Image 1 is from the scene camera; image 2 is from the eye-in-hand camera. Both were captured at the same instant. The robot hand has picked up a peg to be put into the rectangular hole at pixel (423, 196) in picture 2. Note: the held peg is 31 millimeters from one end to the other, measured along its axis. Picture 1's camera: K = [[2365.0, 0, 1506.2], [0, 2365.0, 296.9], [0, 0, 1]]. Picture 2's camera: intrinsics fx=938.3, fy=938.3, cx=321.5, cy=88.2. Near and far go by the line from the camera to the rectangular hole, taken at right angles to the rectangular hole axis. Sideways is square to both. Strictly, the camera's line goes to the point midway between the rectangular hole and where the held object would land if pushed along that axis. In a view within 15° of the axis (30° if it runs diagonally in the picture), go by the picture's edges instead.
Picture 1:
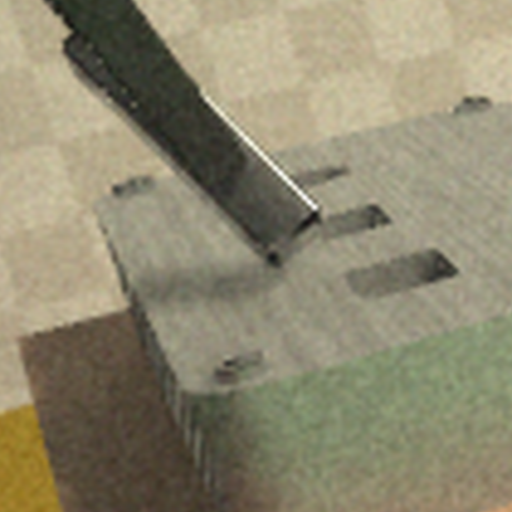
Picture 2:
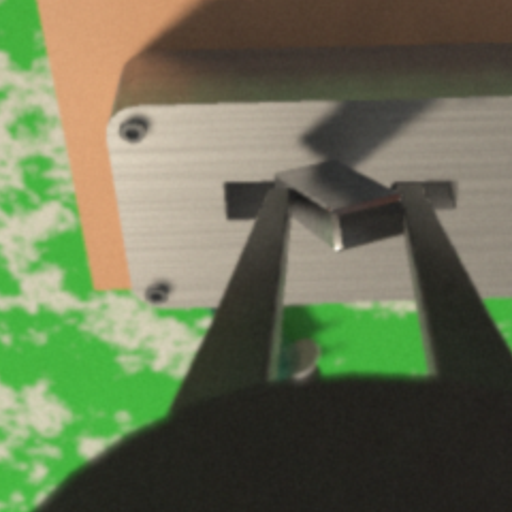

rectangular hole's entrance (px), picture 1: x=350, y=222
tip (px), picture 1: x=300, y=243
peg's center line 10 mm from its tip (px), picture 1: x=234, y=178
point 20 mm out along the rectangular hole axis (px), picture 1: x=302, y=67
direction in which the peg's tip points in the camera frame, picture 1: [0.64, 0.74, 0.21]
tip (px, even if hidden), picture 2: x=306, y=182
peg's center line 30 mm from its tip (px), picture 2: x=368, y=221
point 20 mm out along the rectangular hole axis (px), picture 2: x=437, y=264
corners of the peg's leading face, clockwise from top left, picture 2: x=276, y=174, x=331, y=162, x=335, y=190, x=279, y=203
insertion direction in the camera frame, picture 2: [-0.04, -0.57, 0.82]
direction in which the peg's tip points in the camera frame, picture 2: [-0.37, -0.13, 0.92]
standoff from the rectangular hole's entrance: 4.4 mm
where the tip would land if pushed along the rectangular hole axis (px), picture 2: x=305, y=169
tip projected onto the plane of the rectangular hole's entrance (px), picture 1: x=311, y=279
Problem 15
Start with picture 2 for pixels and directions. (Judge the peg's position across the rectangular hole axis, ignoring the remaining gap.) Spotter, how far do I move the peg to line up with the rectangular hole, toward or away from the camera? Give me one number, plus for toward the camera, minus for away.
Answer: -11.0 mm
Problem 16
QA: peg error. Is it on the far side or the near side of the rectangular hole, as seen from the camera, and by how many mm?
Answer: Near side, 11.0 mm
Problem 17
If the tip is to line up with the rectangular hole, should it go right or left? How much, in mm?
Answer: right, 23.7 mm
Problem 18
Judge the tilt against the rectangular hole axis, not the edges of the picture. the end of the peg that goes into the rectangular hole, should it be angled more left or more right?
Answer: right
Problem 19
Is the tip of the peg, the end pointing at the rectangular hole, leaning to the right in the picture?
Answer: No
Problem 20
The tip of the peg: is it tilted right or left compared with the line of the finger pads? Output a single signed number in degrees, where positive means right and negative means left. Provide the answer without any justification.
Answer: -22.6
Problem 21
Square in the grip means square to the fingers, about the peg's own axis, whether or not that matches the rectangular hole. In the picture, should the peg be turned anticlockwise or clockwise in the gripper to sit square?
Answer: clockwise
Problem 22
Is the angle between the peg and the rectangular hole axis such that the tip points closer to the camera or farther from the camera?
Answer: farther
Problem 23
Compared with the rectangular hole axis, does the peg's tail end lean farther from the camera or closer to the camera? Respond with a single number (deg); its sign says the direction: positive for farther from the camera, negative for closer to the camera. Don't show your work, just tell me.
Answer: -23.6
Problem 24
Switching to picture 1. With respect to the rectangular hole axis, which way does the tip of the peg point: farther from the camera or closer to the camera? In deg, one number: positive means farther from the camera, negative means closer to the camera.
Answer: -19.5
